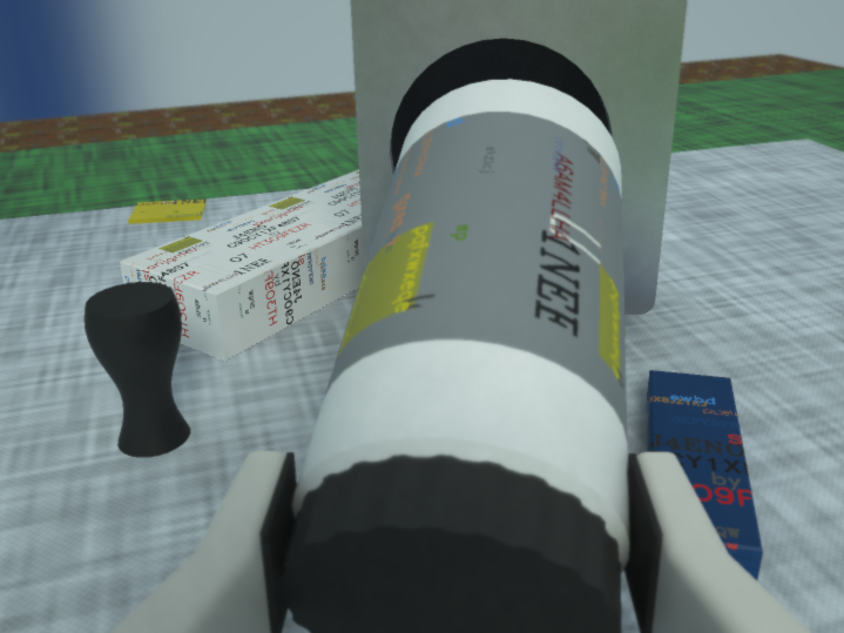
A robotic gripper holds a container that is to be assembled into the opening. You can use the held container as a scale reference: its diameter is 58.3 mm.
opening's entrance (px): (501, 152)
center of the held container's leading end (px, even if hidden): (509, 173)
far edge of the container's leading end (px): (527, 249)
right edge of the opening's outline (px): (611, 133)
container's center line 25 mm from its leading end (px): (501, 233)
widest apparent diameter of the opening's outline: 223 px
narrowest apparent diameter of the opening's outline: 215 px
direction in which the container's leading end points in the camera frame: [0.13, -0.68, 0.72]
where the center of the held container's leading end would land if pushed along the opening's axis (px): (506, 152)

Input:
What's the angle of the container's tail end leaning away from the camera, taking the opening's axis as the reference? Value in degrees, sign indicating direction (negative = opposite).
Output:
17

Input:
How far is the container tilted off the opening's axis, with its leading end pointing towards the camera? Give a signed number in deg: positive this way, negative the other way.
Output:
17

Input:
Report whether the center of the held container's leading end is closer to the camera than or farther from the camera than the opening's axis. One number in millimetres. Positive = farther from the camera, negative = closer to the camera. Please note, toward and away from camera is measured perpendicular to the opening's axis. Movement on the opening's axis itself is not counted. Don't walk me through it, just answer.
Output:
0.3

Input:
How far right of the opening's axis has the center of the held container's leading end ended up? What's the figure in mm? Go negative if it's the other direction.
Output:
1.4

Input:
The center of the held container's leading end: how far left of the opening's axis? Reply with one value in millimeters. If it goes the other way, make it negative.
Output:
-1.4

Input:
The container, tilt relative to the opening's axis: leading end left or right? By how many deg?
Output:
10° right

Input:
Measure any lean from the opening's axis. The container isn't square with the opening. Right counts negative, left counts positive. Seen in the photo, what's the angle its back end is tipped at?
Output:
10°
